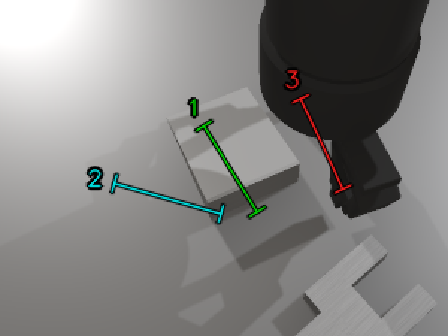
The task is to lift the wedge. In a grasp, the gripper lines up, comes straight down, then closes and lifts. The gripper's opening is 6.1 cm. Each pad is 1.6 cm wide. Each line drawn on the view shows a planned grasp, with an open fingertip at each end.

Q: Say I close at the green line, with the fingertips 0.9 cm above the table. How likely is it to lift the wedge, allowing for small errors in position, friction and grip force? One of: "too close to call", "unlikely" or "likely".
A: unlikely
